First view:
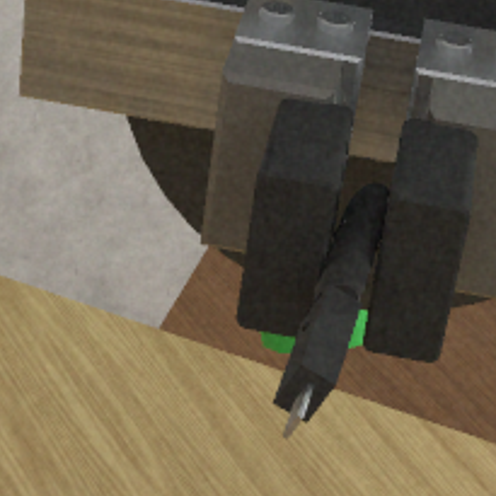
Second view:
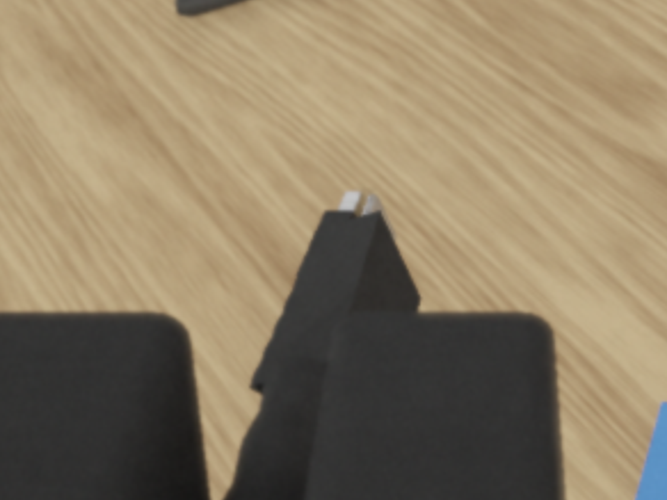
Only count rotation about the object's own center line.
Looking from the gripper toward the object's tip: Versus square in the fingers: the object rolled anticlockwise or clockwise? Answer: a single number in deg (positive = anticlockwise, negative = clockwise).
21
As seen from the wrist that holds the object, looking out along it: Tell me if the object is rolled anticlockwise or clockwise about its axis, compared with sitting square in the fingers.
Anticlockwise
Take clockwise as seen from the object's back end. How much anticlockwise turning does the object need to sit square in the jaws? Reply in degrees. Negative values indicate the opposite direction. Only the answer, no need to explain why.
-21
